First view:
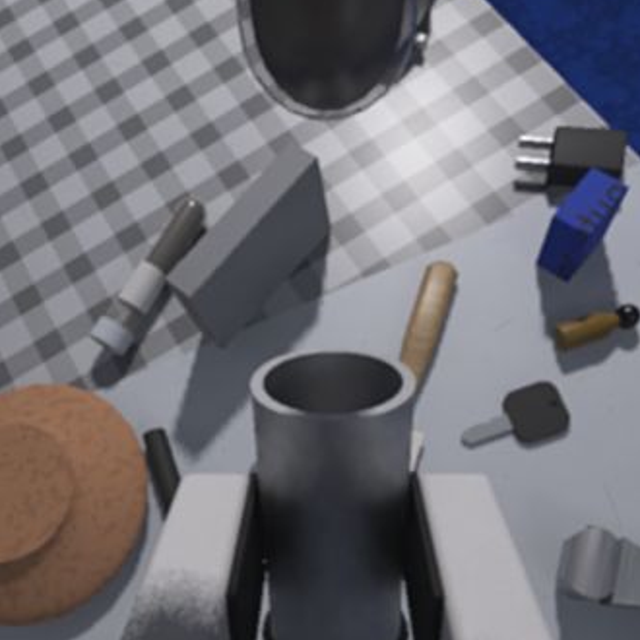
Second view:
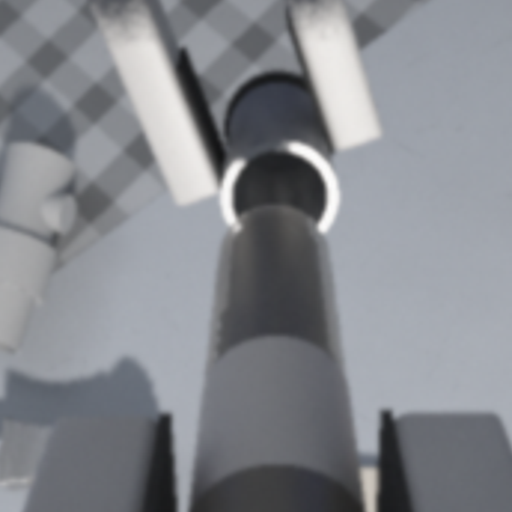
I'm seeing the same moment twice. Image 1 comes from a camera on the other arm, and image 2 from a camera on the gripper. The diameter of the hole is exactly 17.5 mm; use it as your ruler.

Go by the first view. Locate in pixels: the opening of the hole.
(332, 379)
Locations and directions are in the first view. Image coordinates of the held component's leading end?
(328, 119)
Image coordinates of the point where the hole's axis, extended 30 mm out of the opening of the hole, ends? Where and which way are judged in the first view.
(329, 110)
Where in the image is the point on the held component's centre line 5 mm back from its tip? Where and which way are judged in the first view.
(327, 58)
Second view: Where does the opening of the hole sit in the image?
(279, 198)
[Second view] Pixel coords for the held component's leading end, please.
(273, 241)
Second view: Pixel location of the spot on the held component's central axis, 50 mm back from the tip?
(276, 421)
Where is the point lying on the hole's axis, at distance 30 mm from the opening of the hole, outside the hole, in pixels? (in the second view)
(281, 265)
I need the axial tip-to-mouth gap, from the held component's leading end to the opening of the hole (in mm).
29.6 mm
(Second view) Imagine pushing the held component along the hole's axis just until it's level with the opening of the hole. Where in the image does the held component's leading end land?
(272, 177)
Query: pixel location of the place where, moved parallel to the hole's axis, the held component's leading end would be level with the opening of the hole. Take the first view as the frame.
(331, 394)
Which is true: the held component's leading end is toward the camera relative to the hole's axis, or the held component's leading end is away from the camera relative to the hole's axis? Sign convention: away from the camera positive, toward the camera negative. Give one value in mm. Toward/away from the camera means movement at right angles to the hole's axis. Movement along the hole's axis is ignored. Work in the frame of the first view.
-3.9
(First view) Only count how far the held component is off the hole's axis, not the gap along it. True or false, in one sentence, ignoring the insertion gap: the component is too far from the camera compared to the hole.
False, it is not too far from the camera.
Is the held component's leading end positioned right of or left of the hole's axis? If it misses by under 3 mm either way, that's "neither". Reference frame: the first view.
neither
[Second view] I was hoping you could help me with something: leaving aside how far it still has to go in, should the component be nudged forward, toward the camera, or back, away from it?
back
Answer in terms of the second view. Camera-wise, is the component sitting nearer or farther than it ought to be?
nearer
